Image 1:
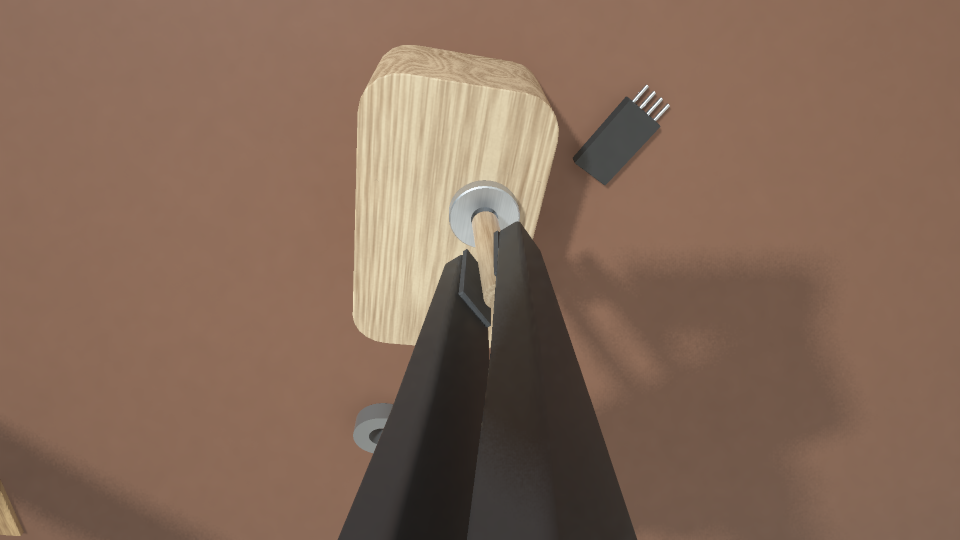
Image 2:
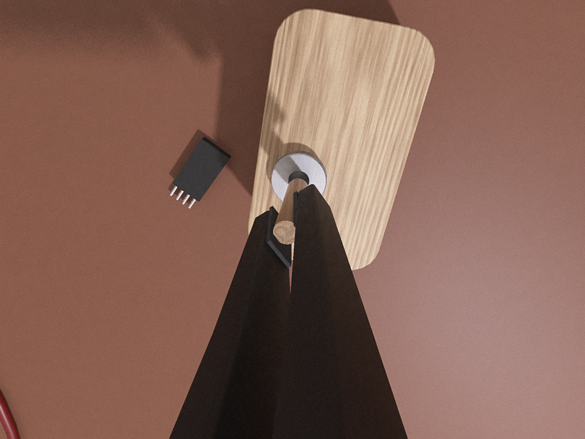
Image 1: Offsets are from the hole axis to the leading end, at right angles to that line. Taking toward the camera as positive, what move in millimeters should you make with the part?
-1.2 mm
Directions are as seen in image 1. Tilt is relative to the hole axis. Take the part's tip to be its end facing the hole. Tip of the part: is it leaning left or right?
Left.
